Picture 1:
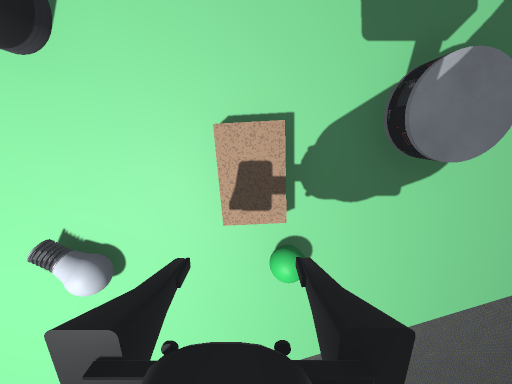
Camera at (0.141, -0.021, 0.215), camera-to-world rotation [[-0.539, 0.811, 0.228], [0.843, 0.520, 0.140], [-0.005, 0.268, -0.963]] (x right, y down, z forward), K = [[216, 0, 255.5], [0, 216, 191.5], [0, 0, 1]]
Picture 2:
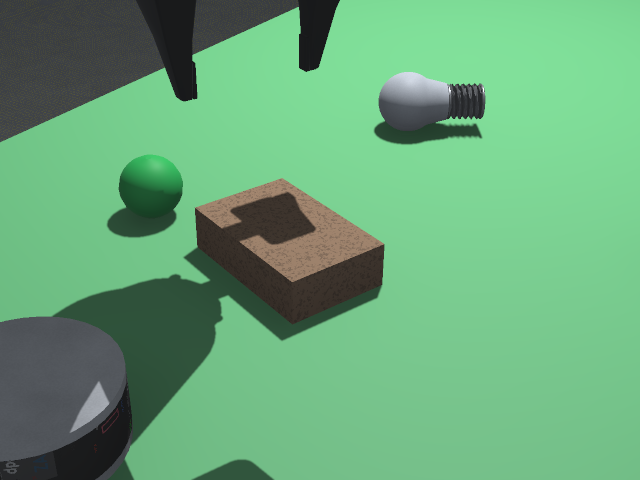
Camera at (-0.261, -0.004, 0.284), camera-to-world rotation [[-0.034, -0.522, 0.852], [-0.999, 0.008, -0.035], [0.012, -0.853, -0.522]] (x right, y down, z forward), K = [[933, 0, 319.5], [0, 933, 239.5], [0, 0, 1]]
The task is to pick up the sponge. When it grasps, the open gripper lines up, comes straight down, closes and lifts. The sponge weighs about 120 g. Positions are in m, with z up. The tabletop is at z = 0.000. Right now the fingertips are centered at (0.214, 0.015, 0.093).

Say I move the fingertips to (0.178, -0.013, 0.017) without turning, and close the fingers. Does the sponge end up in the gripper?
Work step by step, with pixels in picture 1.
Open fingertips: (206, 171) and (279, 170)
Their height above the table: 0.017 m
Way in: a finger hits the sponge at (283, 168).
Answer: No
